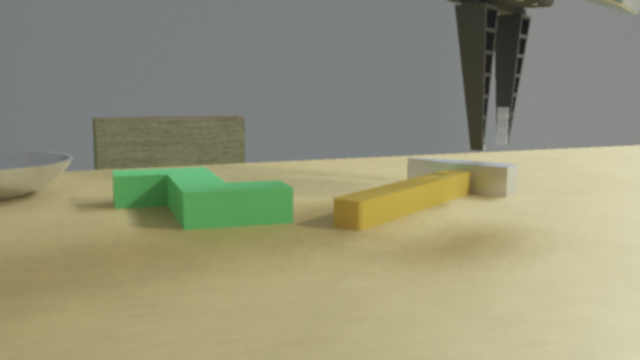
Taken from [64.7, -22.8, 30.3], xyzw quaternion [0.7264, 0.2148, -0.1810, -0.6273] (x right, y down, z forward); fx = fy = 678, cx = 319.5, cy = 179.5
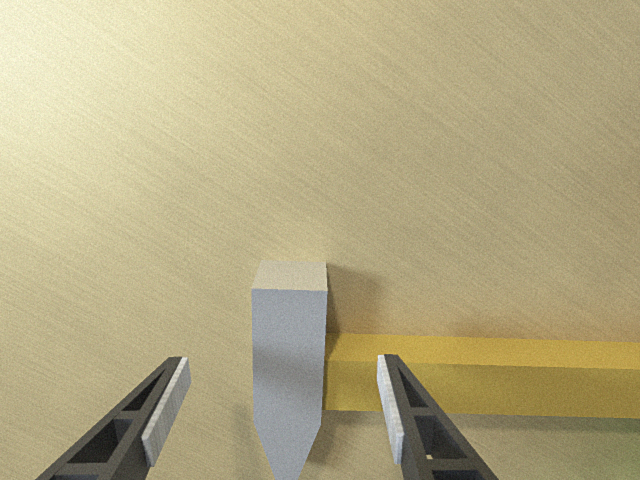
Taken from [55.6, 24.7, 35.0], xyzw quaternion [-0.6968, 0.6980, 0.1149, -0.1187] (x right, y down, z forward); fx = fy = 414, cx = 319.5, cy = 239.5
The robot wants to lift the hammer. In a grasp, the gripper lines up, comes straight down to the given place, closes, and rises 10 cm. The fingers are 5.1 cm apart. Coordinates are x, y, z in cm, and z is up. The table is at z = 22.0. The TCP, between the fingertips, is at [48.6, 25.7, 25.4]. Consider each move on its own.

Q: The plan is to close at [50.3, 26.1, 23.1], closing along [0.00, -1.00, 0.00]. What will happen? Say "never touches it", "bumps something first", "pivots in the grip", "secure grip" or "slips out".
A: secure grip

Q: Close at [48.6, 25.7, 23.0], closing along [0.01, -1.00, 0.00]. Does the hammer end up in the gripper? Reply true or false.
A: true

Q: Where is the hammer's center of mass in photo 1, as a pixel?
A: [462, 178]

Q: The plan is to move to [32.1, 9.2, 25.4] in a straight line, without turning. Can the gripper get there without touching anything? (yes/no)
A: yes

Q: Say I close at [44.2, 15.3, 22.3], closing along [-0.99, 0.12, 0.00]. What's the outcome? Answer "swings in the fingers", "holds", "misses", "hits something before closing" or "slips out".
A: hits something before closing

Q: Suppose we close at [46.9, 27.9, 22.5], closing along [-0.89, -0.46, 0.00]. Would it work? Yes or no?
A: No

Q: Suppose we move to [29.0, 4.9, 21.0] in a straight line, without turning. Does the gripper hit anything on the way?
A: Yes.

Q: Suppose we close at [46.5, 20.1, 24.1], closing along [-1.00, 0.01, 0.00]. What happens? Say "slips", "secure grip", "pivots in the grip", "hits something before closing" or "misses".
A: misses

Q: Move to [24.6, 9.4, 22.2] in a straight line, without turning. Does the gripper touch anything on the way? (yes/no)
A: yes

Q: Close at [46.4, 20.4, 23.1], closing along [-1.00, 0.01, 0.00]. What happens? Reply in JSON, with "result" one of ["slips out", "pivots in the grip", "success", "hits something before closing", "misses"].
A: {"result": "success"}

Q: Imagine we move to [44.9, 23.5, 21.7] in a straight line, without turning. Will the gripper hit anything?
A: Yes.
